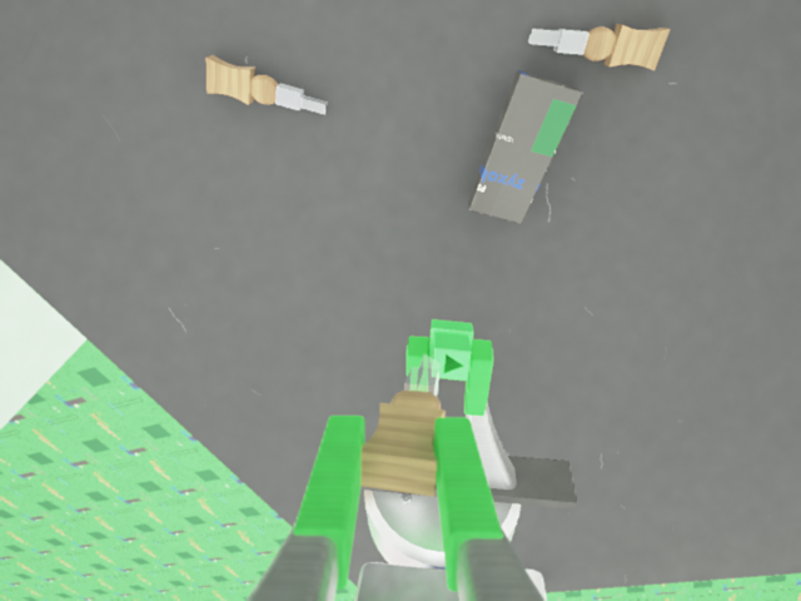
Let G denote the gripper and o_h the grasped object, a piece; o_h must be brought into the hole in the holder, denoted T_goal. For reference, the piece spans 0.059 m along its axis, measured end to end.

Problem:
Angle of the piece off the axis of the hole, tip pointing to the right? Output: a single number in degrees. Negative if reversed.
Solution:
5
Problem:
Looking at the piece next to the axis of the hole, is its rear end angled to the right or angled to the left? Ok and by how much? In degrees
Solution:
5 degrees left
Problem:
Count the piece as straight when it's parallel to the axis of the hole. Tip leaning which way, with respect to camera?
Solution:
Away from the camera.
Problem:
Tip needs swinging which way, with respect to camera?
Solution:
Toward the camera.
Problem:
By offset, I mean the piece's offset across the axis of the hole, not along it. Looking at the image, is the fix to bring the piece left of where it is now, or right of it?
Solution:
The fix is to bring it right.
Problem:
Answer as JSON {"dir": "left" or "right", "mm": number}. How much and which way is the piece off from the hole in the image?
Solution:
{"dir": "left", "mm": 7.4}
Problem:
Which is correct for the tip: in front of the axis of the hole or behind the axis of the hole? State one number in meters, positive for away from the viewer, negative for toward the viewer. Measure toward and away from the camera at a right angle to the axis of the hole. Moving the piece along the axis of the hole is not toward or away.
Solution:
-0.0032
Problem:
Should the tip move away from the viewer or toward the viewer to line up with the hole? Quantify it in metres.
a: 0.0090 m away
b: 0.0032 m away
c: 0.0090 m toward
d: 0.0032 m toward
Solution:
b
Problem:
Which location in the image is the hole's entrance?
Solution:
(451, 364)
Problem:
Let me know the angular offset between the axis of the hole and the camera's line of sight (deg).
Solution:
27
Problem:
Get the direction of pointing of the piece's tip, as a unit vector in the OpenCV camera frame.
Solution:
[0.18, -0.24, 0.95]
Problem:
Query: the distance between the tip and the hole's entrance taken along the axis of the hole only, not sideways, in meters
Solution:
0.0050
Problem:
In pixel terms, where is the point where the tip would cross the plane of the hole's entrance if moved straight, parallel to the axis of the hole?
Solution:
(429, 356)
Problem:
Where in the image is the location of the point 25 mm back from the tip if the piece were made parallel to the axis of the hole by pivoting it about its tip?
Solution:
(427, 403)
